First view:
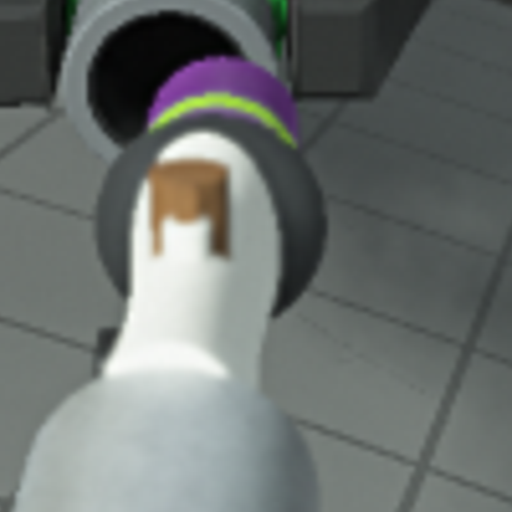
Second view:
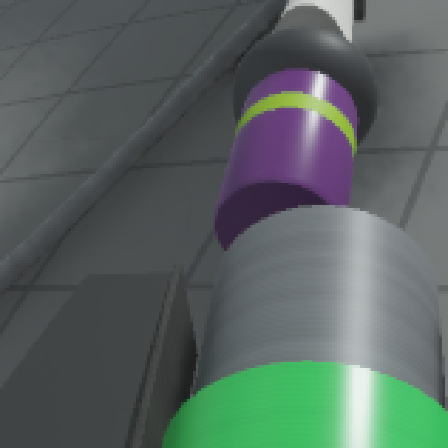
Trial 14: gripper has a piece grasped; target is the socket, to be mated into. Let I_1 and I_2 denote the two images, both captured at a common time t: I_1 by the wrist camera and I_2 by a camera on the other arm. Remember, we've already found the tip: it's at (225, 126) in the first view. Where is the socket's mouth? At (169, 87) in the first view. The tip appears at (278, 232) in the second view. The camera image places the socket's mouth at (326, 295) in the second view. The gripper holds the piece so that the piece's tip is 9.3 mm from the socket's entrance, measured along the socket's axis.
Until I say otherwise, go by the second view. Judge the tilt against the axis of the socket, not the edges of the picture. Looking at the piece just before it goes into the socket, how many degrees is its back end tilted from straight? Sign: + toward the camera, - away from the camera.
+4°

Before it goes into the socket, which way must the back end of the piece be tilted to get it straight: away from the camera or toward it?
The back end must be tilted 4° away from the camera.

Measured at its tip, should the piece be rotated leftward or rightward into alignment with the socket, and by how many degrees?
Rightward, 2°

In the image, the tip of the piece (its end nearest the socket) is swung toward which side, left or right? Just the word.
left

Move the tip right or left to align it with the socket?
Right

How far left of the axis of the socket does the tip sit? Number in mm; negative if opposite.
+5
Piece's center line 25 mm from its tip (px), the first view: (209, 231)
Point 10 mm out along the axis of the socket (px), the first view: (167, 128)
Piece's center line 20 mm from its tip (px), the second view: (301, 114)
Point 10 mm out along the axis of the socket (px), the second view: (330, 226)
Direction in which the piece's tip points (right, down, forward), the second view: [-0.05, 0.77, -0.64]
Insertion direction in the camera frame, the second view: [0.00, 0.72, -0.69]
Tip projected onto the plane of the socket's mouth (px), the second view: (270, 296)
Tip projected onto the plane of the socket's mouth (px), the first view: (224, 88)

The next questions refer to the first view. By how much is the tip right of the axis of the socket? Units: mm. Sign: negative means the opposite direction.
+5

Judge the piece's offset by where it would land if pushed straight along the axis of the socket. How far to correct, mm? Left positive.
5 mm
